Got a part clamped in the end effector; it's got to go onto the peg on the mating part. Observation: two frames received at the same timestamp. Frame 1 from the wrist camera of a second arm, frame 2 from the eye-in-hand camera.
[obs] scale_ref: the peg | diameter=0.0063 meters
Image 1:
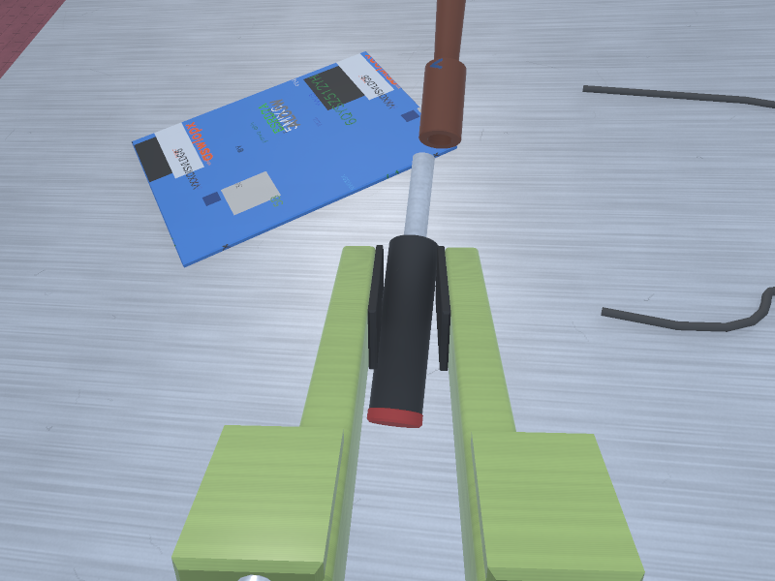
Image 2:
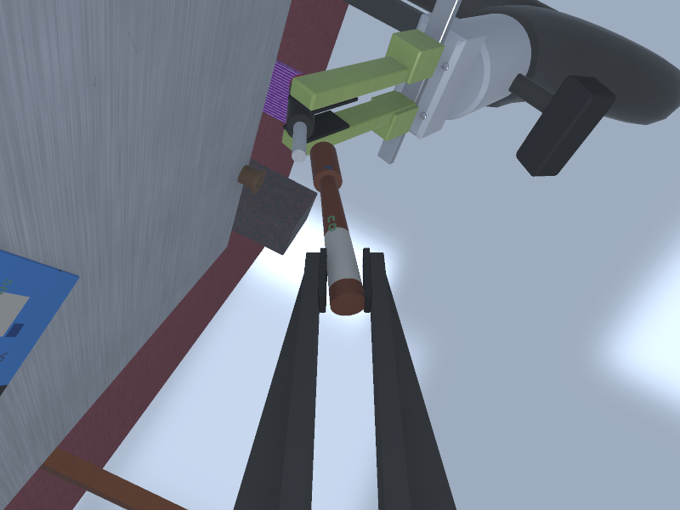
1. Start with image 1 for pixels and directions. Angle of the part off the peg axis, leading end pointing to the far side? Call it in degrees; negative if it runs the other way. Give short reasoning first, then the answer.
Leading end at x=439, y=139
30 mm back along its center line: x=447, y=41
If it were straight, that would be at x=449, y=46
The difference has a component of 5.5 px to the near side
At about 2.35 px/mm, that's 5.5 / 2.35 = 2.3 mm
Its tail end leans asin(2.3 / 30) = 4° that way, so its leading end points to the far side
Answer: 4

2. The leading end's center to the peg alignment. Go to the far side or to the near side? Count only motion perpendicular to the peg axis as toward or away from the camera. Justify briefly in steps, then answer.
Image 1: leading end at x=439, y=139, peg at x=423, y=158
Image 2: leading end at x=323, y=153, peg at x=298, y=156
Let g be the gap along the axis, d the offset away from image 1's camera, and s the offset to the right in image 1
s ≈ 3.9 mm
In image 1 it looks 5.2 mm out along the axis: 0.88 g - 0.48 d + 0.01 s = 5.2
In image 2 it looks 10.3 mm across the axis (right is positive): -0.99 d + 0.13 s = 10.3
Solving: g = 0.5 mm, d = -9.9 mm
Answer: Far side
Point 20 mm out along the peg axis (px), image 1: x=430, y=97
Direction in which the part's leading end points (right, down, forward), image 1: [-0.09, 0.97, -0.21]
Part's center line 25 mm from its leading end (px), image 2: x=328, y=188
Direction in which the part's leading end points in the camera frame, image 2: [-0.13, -0.72, 0.68]
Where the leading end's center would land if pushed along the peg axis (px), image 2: x=323, y=152
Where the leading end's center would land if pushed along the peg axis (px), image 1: x=439, y=141
